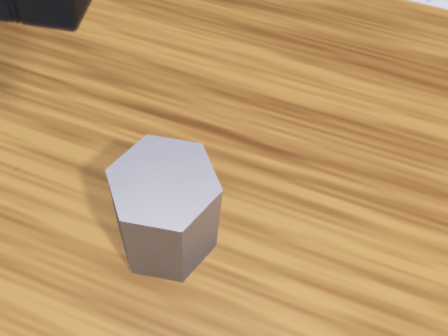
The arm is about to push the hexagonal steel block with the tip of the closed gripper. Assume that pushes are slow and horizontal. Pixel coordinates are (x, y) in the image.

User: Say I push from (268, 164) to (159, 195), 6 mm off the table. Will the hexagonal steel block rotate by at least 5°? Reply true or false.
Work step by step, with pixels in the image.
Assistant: In the image, it goes mostly left.
The center of mass is at (165, 210). Projected to the push's height, it's at (166, 229).
The push's line passes above the center of mass.
Pushing left, above the center of mass, turns it counterclockwise.
Answer: true
